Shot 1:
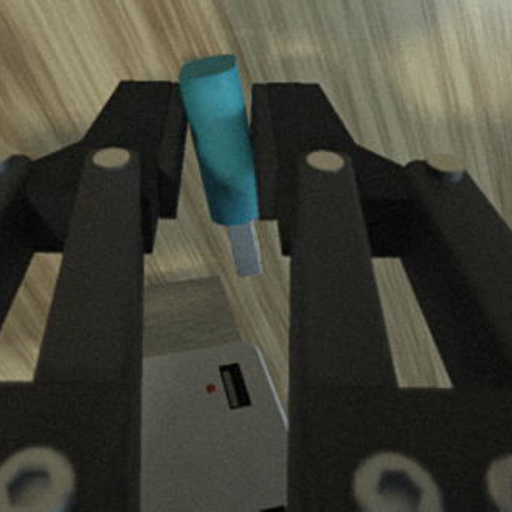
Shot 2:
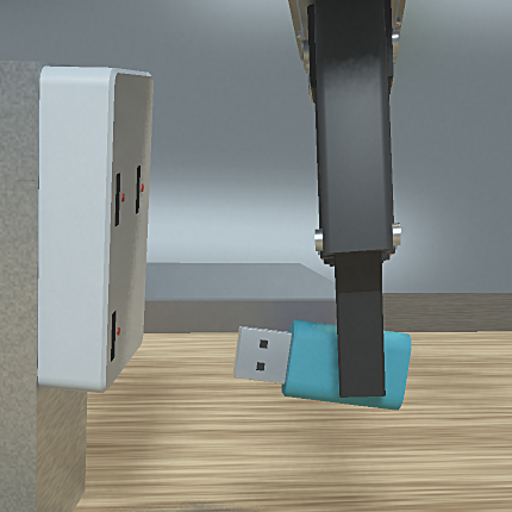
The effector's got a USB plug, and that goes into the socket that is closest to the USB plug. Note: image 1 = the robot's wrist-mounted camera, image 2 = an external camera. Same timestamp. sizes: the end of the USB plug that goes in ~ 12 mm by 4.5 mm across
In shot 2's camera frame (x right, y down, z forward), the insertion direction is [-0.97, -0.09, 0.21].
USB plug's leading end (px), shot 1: (248,259)
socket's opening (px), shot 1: (234,384)
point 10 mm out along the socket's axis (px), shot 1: (233,347)
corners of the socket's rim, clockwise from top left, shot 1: (217,365), (238,362), (252,405), (230,409)
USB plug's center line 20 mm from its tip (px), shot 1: (228,165)
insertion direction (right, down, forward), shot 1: [0.03, 0.93, 0.36]
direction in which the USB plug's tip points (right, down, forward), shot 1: [0.20, 0.93, 0.31]
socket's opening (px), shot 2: (113,336)
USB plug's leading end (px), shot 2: (236,351)
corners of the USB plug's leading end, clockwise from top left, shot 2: (239,326), (241,326), (234,377), (232,376)
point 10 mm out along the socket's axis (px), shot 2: (153,339)
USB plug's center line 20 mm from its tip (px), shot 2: (321,362)
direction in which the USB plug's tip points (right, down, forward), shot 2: [-0.99, -0.12, 0.04]
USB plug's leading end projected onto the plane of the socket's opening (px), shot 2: (110,341)
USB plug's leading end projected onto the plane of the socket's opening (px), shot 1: (250,380)
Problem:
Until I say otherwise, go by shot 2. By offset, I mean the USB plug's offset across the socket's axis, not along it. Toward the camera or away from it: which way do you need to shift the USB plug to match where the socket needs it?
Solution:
Away
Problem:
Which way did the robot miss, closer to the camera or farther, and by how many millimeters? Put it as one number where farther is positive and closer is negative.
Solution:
-3.4 mm
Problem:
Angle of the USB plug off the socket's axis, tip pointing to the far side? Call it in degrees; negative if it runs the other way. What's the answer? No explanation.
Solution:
-10
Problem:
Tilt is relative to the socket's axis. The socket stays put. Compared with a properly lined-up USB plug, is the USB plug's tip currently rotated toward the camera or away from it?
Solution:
The tip is rotated 10° toward the camera.
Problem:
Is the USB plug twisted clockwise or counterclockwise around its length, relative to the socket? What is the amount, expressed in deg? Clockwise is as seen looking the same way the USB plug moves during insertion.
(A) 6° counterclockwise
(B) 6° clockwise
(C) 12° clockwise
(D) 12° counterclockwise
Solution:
C
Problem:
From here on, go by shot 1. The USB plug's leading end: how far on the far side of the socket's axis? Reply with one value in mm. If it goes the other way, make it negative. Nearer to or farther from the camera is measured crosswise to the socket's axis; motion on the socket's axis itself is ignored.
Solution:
+1.1
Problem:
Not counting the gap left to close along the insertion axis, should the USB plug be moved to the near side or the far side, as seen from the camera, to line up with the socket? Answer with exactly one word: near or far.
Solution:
near
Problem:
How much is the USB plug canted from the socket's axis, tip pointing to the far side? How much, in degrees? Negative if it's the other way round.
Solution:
-3
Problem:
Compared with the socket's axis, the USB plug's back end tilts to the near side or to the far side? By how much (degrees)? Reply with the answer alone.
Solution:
3° to the far side
